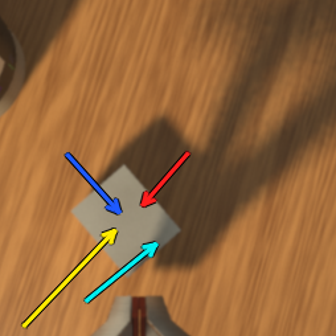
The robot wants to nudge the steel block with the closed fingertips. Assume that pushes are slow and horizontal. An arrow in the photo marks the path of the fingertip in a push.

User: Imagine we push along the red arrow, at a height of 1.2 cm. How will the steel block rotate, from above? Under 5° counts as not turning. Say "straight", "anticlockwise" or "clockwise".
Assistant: straight
